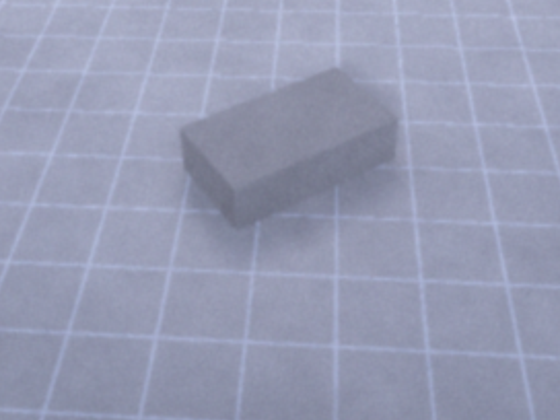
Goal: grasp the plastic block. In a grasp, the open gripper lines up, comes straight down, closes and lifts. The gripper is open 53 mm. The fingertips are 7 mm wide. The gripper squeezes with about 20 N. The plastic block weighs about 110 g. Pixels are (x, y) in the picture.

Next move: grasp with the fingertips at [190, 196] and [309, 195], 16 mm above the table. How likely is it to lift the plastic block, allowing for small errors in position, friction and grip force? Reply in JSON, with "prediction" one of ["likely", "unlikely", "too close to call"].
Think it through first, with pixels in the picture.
Way in: clear.
The fingers overlap it by 10 mm from their tips.
They meet a corner or a slope.
That's too steep for friction to hold.
Answer: {"prediction": "unlikely"}
